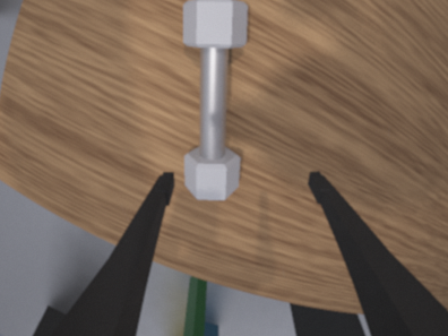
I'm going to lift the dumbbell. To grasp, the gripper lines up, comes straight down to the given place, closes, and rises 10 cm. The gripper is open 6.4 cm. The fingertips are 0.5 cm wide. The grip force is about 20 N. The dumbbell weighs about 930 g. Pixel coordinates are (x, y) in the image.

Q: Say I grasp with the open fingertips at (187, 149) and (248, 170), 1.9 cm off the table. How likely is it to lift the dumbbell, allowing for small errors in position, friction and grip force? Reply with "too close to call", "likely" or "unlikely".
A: too close to call
